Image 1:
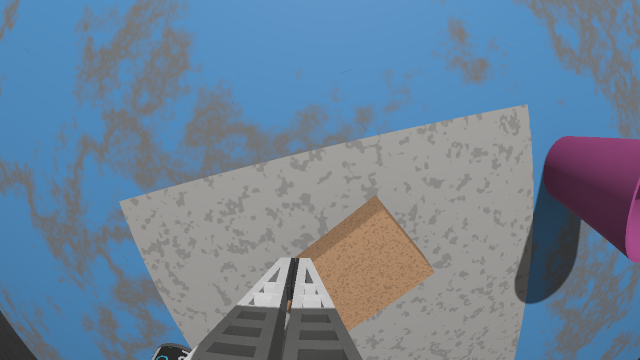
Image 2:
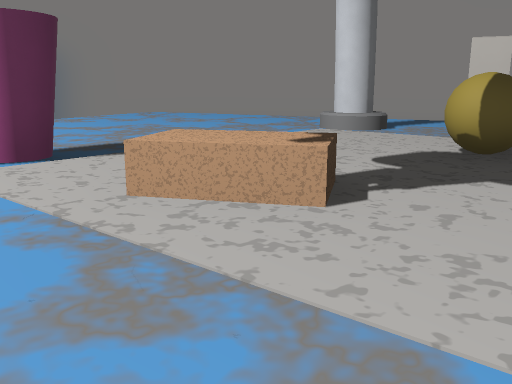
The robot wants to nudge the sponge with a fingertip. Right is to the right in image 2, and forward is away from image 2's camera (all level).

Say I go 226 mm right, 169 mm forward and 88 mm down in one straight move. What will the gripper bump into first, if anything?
The ball
